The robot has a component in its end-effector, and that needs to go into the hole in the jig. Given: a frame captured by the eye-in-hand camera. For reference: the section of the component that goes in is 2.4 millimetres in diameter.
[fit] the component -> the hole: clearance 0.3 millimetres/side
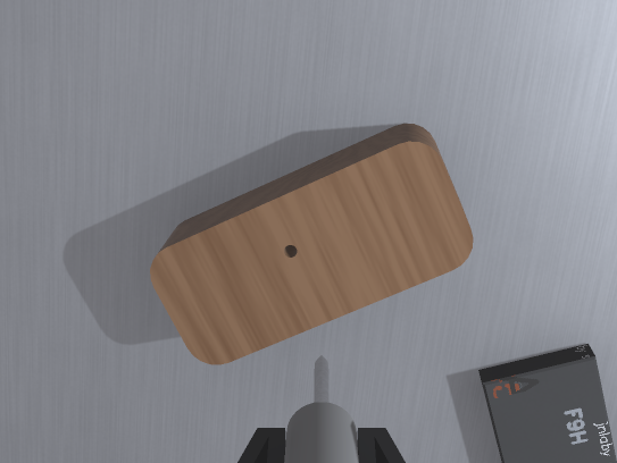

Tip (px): (321, 356)
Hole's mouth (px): (290, 251)
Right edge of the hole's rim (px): (297, 252)
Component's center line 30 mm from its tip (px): (321, 442)
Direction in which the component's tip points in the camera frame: [0.00, -0.36, 0.93]
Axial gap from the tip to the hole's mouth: 54 mm
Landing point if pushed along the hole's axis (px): (332, 258)
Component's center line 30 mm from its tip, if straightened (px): (311, 442)
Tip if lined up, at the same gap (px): (266, 346)
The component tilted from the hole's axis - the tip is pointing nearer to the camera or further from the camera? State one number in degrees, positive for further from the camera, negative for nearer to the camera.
1
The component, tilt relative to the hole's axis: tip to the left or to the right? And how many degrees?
Left, 3°
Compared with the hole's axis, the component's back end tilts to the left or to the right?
Right
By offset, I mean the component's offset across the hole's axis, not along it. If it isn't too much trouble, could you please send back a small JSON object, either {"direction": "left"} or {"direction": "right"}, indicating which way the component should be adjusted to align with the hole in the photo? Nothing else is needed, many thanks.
{"direction": "left"}
